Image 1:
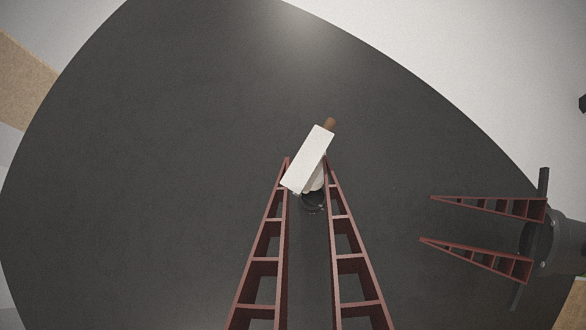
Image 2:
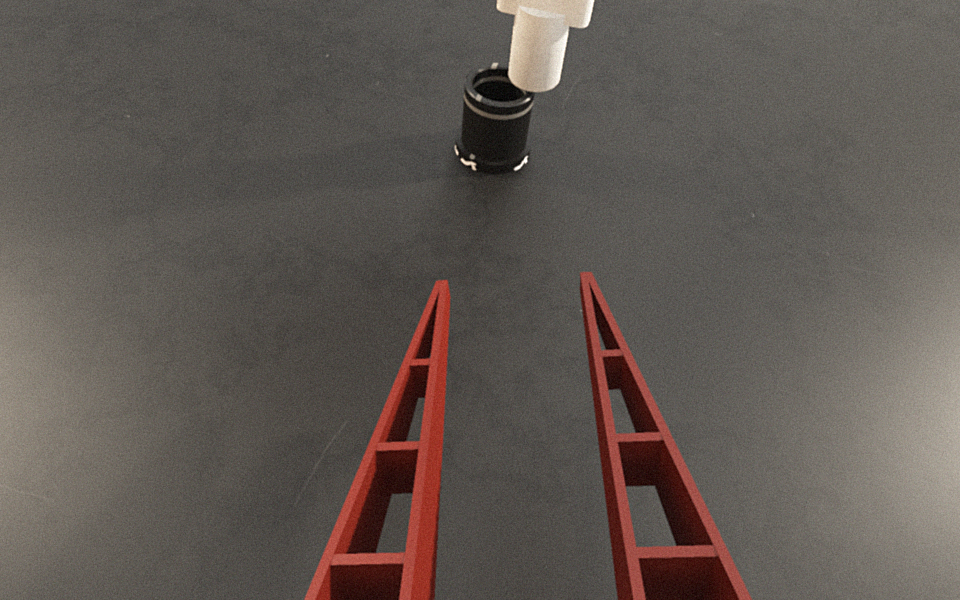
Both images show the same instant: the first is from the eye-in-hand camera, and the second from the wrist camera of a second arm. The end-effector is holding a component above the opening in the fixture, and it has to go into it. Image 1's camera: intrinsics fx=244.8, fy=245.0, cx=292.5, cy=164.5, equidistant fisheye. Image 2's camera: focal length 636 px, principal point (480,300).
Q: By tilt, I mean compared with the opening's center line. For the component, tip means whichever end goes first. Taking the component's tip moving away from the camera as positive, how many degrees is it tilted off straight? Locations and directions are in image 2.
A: -2°

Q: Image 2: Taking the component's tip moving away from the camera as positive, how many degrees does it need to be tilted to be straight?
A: 2°

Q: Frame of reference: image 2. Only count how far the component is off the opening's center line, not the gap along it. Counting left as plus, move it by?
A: 11 mm

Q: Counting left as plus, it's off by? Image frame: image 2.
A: -11 mm

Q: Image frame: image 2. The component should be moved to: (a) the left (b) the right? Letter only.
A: a

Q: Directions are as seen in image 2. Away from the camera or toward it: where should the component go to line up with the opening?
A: Toward it

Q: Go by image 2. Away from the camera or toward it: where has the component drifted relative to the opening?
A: Away from it

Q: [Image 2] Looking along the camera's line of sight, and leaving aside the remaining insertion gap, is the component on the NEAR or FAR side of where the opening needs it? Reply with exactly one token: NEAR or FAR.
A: FAR
